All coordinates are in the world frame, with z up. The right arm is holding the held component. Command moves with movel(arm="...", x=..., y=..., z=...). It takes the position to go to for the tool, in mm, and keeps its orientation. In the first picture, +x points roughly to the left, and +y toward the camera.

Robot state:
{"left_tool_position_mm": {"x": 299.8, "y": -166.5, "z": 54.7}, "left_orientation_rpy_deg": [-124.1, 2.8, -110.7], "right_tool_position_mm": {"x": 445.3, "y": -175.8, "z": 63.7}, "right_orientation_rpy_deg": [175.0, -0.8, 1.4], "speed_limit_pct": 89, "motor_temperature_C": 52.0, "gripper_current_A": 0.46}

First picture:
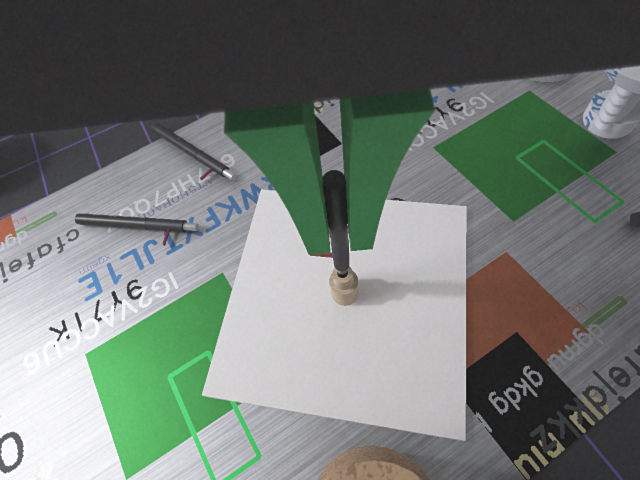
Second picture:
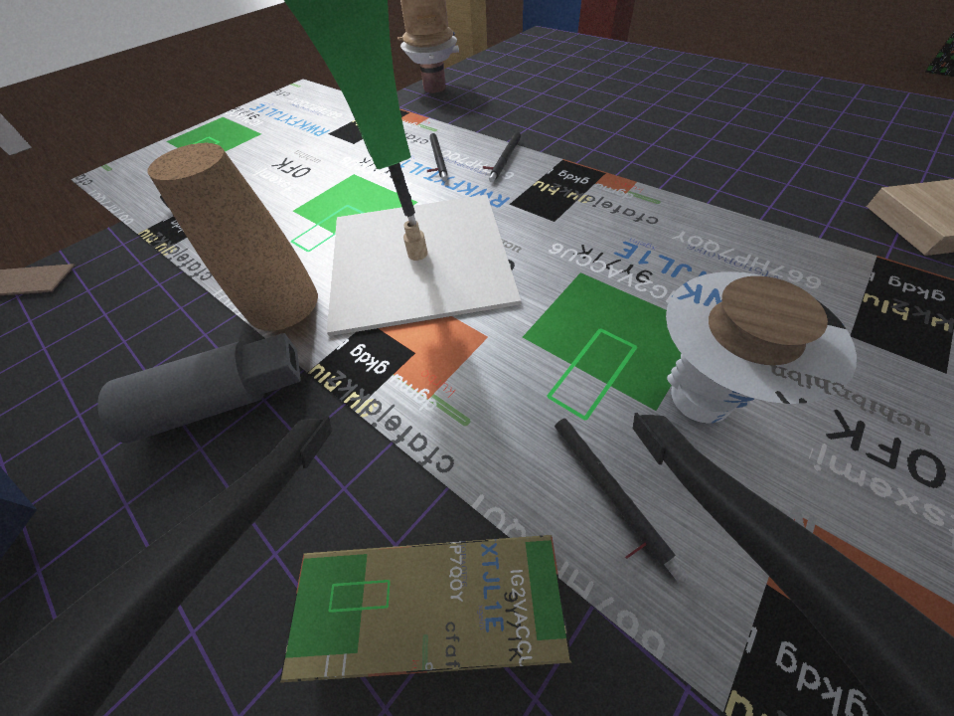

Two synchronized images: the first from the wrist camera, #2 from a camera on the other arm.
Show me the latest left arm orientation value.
[-124.1, 2.8, -110.7]
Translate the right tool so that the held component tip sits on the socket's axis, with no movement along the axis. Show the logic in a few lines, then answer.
Now at {"x": 445.3, "y": -175.8, "z": 63.7}
Move by {"x": 0.0, "y": 1.4, "z": 0.0}
x: 445.3 + 0.0 = 445.3
y: -175.8 + 1.4 = -174.4
z: 63.7 + 0.0 = 63.7
Answer: movel(arm="right", x=445.3, y=-174.4, z=63.7)
